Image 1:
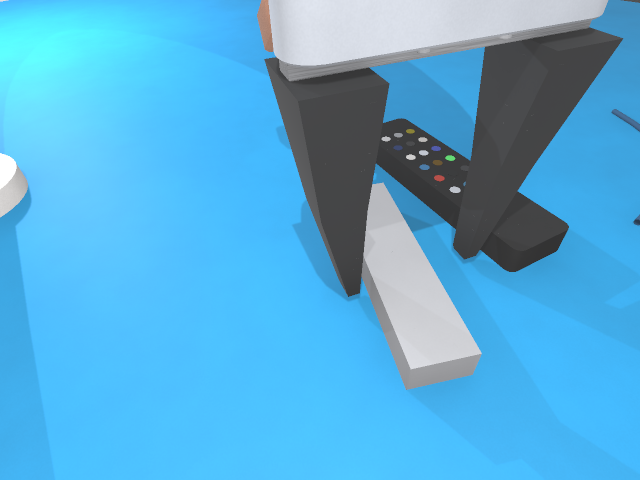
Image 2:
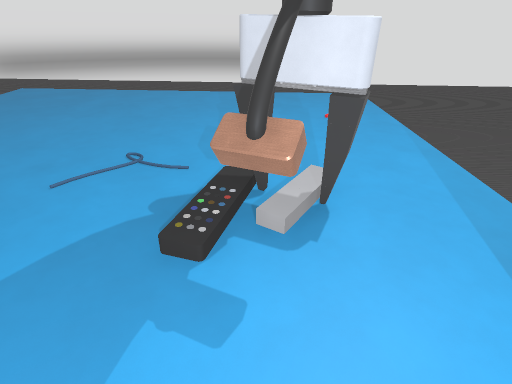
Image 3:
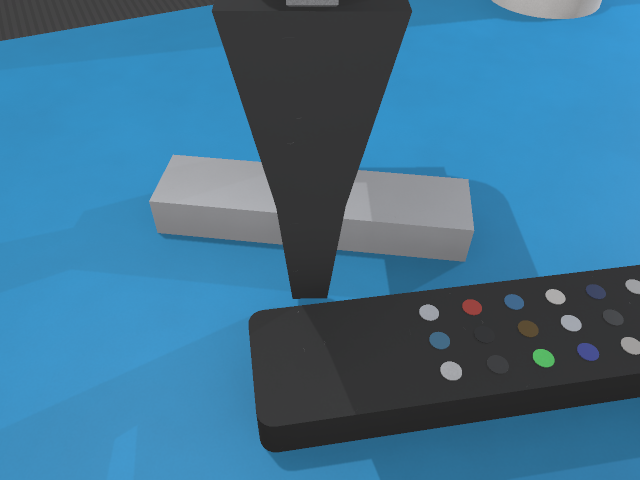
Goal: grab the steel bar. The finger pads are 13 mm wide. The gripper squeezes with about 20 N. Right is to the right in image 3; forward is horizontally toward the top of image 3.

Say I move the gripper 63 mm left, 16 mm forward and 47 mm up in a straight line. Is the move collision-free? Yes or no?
Yes
